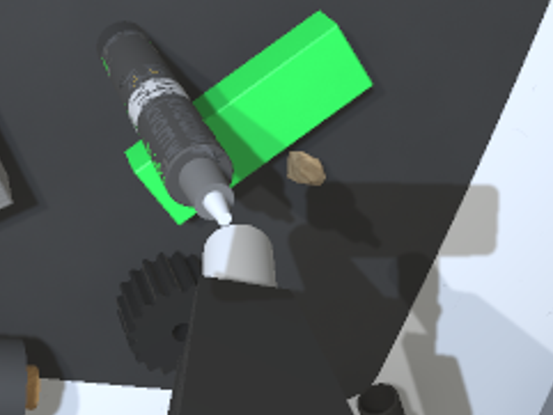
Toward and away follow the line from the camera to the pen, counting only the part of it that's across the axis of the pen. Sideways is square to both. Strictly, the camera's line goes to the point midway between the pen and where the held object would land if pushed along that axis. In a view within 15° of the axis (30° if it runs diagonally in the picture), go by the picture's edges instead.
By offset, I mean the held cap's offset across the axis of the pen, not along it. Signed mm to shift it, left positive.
-1.1 mm

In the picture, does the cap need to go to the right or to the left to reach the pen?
It needs to go to the right.

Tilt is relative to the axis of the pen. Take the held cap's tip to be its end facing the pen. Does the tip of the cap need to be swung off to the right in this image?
No.

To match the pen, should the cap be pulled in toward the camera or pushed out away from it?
Pushed out

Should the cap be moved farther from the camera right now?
Yes

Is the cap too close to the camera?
Yes.
